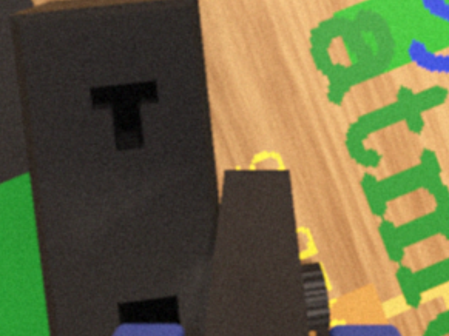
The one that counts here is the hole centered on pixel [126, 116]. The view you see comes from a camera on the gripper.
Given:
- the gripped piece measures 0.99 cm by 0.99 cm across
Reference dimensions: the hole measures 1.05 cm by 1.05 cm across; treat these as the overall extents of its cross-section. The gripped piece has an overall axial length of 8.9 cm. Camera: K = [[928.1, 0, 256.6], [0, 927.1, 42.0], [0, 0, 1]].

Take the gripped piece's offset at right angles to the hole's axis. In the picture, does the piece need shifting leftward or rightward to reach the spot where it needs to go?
It needs shifting leftward.
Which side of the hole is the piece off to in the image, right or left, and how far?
Right, 20 mm
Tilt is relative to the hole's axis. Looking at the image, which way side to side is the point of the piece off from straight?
Right
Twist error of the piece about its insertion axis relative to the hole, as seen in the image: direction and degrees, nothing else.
clockwise 5°
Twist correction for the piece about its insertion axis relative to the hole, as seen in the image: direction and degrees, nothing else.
counterclockwise 5°
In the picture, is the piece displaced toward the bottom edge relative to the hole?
Yes
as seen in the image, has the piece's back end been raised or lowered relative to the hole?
it's been lowered.
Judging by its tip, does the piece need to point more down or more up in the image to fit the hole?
down
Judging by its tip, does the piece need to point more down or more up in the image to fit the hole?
down
